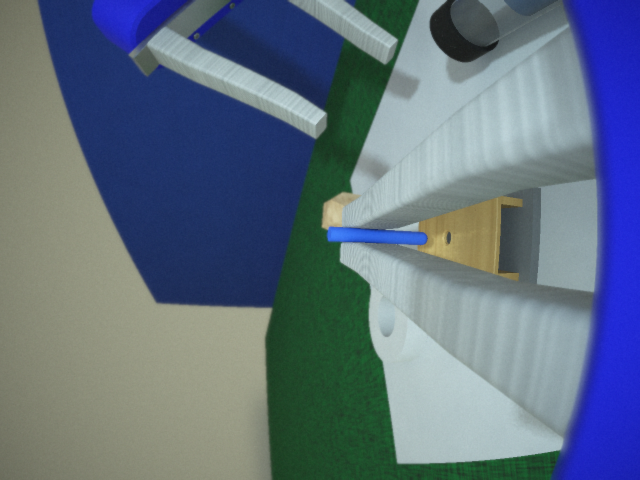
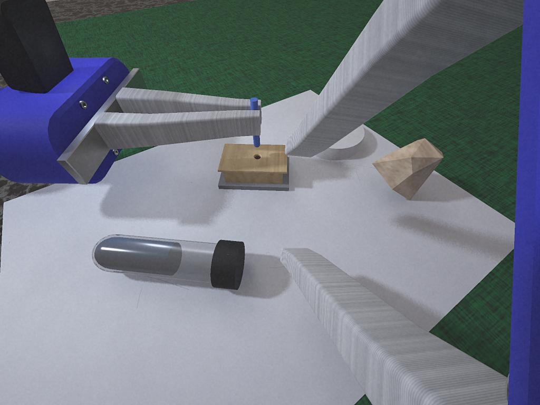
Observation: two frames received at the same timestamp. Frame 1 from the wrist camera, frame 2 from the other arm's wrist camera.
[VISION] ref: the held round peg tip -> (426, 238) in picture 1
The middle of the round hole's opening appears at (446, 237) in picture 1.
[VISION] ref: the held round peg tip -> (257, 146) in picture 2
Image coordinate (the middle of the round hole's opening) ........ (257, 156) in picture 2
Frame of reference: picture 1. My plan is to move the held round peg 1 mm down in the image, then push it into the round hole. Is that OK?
Not yet. That move goes the wrong way. Shift the held round peg 1 mm up in the image. Then guide it straight in.
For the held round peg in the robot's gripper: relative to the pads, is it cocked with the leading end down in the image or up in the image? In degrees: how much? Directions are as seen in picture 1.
0°
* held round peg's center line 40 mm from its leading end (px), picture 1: (334, 234)
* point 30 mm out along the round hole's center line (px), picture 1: (383, 234)
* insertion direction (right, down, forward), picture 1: [0.98, 0.04, 0.22]
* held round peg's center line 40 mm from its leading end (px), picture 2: (254, 102)
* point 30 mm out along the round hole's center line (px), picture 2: (255, 127)
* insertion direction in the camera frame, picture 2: [0.02, 0.60, 0.80]
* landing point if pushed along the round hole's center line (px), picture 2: (257, 155)
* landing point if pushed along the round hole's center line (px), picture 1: (446, 239)
